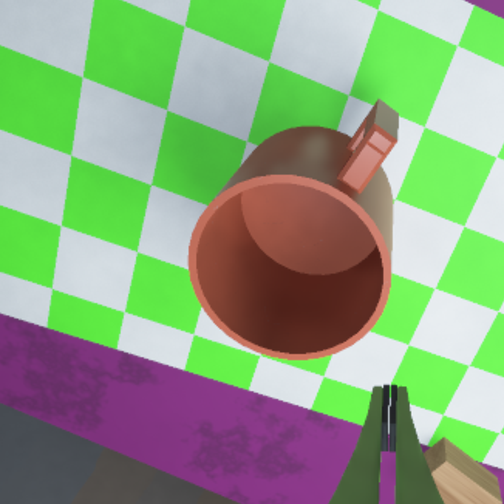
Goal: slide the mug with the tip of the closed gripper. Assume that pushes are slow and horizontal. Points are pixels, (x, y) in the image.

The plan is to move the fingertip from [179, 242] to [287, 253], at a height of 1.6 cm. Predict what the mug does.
It slides, and turns counterclockwise by about 30° (seen from above).
